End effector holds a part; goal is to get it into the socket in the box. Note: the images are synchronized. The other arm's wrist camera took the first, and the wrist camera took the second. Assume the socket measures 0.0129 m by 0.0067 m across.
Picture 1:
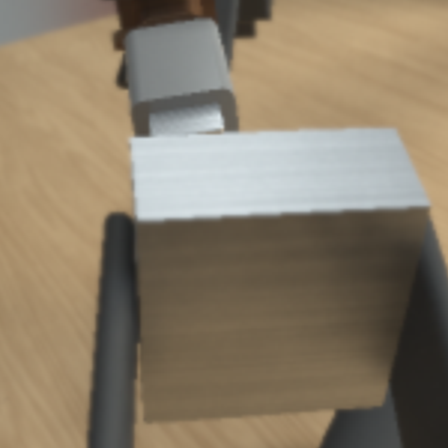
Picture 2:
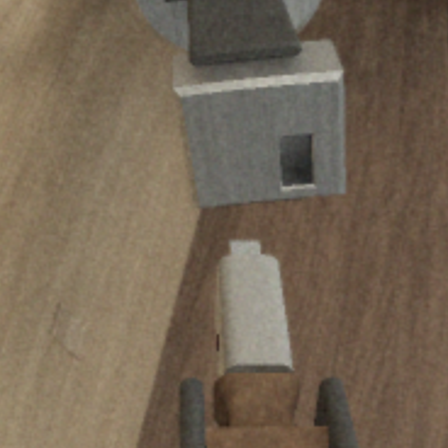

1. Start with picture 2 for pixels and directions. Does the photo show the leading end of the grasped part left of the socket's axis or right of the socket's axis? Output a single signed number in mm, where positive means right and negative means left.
-13.3

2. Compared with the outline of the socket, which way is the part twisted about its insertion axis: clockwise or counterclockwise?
It's twisted clockwise.

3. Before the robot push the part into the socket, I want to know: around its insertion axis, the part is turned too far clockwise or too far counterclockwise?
Too far clockwise

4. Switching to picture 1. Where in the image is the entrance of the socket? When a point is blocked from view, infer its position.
[219, 197]

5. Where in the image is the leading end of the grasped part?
[190, 147]

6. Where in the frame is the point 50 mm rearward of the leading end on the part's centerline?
[165, 4]

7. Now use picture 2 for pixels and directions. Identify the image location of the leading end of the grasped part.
[243, 263]

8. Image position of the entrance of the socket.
[296, 162]

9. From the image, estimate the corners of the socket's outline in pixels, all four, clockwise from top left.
[278, 138], [311, 135], [313, 185], [282, 188]

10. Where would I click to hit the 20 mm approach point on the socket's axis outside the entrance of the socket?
[309, 221]

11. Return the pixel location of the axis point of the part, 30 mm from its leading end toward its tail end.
[255, 392]

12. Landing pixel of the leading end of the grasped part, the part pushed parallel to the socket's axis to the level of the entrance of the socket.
[233, 171]

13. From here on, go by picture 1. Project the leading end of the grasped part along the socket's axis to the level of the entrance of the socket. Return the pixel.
[211, 277]

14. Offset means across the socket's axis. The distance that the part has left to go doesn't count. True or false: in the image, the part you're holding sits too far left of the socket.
True

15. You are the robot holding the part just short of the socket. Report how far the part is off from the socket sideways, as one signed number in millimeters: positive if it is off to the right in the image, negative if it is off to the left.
-2.7 mm

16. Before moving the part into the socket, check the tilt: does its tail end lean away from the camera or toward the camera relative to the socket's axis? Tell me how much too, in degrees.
0°
